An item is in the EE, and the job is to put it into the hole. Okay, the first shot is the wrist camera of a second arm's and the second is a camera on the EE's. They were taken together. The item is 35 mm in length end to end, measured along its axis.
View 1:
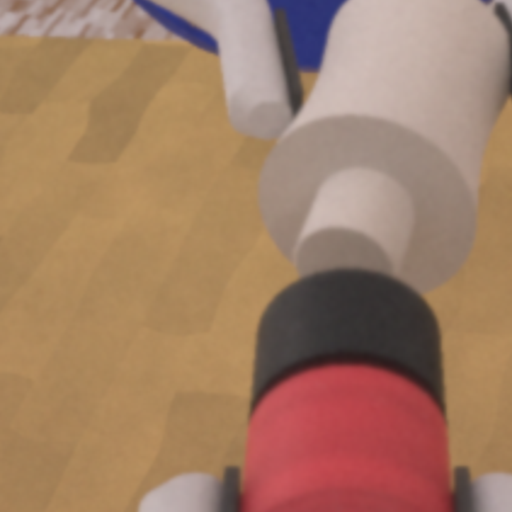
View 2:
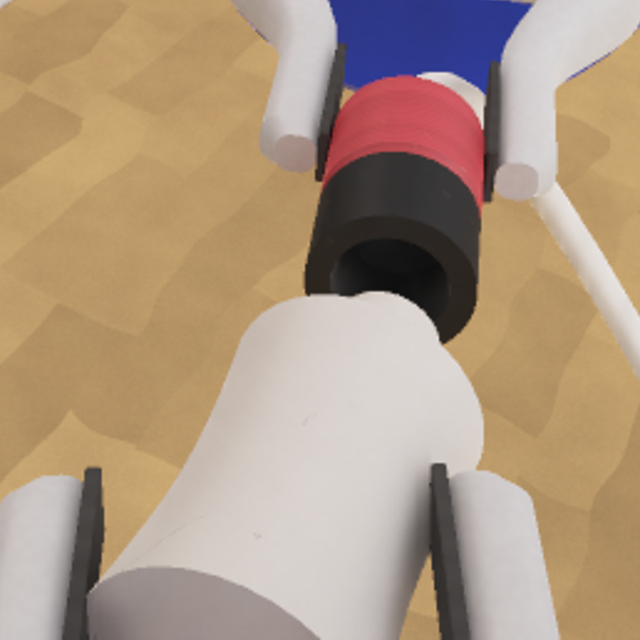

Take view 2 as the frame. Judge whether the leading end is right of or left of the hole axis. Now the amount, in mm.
0.4 mm right
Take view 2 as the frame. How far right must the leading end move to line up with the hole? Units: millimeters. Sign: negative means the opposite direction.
-0.4
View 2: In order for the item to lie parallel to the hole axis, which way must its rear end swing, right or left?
right
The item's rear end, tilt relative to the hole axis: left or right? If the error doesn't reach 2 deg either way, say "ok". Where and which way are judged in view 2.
left
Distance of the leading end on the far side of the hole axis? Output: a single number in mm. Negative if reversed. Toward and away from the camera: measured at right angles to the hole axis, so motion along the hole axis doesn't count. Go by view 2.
-1.3
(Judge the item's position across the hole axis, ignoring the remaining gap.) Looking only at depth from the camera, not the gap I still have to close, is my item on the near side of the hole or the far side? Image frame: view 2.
It's on the near side.
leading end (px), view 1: (344, 268)
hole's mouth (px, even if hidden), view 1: (348, 342)
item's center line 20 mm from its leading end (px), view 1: (391, 140)
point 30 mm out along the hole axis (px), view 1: (350, 134)
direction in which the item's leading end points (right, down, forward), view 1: [-0.23, 0.42, -0.88]
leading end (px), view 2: (388, 335)
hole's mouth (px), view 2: (390, 287)
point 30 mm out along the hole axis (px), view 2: (354, 568)
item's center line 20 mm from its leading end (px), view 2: (304, 514)
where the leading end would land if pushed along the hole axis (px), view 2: (396, 275)
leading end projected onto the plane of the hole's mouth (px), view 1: (343, 329)
